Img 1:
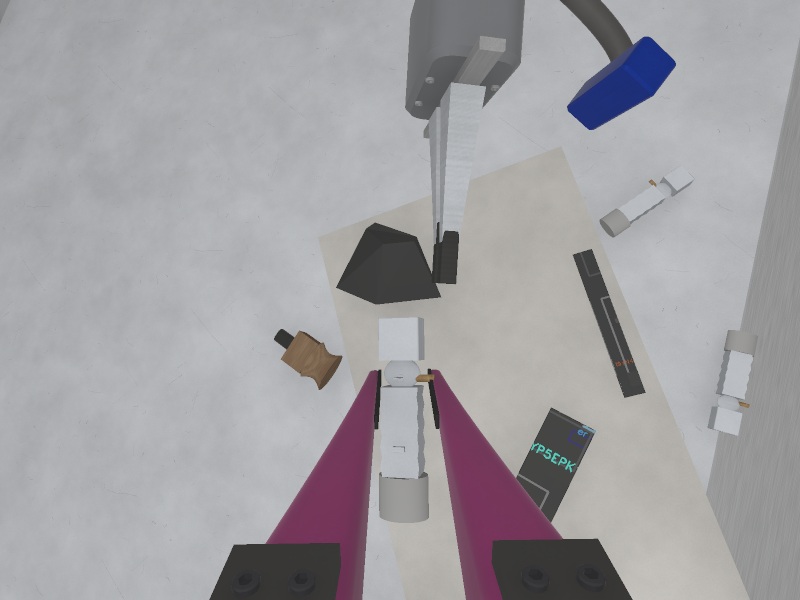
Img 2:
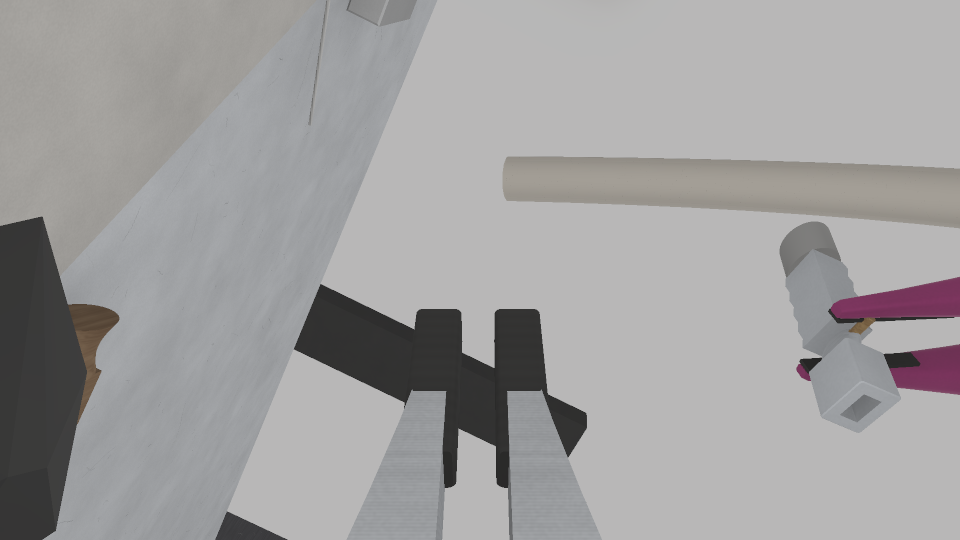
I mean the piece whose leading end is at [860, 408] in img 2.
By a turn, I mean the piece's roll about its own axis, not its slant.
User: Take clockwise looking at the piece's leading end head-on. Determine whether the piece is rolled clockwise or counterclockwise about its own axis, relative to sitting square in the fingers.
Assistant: clockwise
